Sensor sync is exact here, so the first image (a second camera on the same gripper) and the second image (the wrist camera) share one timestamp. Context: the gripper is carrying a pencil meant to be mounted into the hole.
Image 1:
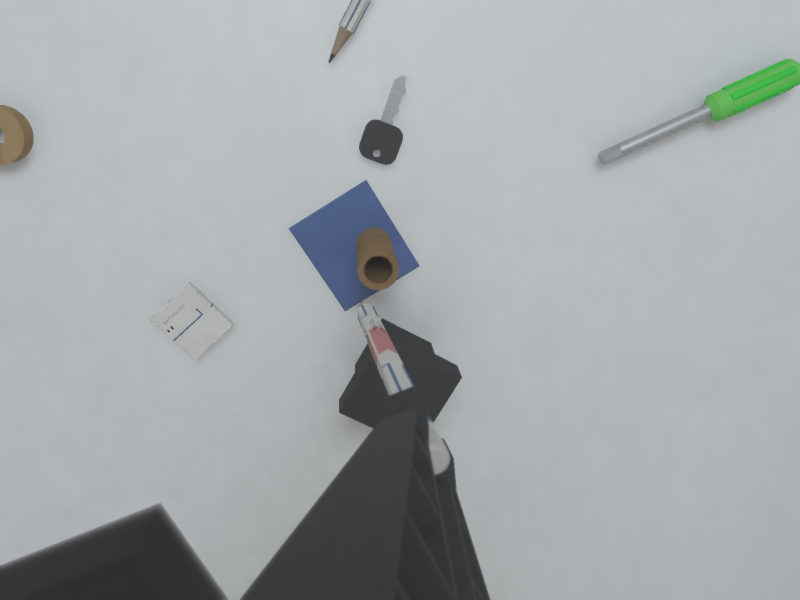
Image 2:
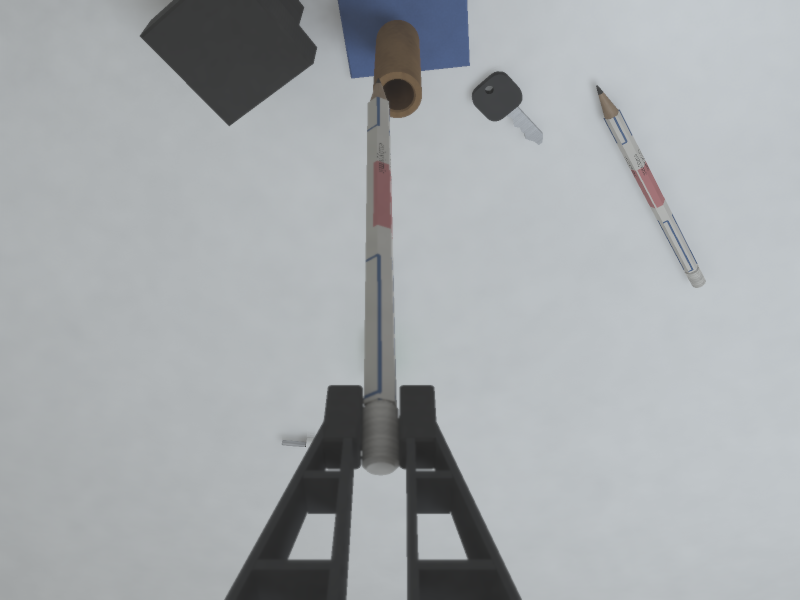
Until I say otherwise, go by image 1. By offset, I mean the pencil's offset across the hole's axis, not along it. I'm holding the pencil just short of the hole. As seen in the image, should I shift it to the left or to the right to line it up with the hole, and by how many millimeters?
To the right, 9.3 mm

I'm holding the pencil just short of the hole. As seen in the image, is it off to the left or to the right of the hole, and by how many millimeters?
To the left, 9.3 mm
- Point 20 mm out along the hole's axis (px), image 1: (380, 282)

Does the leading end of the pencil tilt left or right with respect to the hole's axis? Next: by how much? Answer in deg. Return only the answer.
Left, 5°

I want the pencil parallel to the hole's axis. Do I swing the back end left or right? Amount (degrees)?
Left, 5°
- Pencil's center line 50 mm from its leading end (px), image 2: (379, 170)

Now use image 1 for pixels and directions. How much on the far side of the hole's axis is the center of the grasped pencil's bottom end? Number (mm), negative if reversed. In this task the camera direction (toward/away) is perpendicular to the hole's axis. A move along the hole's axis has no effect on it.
+10.1

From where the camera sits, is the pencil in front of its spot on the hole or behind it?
behind
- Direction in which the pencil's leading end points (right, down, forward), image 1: [-0.17, -0.24, 0.96]
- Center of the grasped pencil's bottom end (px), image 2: (378, 79)
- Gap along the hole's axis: 11.9 mm
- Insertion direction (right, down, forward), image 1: [-0.08, -0.31, 0.95]
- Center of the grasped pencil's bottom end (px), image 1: (361, 302)
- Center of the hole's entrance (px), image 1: (378, 270)
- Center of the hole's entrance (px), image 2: (397, 95)
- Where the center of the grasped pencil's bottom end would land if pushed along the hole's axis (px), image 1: (360, 294)
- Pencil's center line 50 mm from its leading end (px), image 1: (376, 335)

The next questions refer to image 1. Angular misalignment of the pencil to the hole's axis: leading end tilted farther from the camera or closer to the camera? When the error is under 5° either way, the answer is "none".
none

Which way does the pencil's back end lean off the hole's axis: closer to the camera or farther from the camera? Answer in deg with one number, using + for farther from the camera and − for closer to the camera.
-3
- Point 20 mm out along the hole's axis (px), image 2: (397, 122)
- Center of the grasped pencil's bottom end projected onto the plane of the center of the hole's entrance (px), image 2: (379, 64)

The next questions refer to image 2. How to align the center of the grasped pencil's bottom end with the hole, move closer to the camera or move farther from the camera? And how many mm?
Farther, 11.8 mm

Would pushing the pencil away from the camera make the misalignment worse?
No

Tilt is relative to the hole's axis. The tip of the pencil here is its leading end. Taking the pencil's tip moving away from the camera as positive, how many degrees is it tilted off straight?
-6°

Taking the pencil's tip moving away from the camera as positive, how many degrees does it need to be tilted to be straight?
6°

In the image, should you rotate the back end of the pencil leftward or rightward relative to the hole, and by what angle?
Leftward, 2°

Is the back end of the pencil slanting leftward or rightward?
It slants rightward.
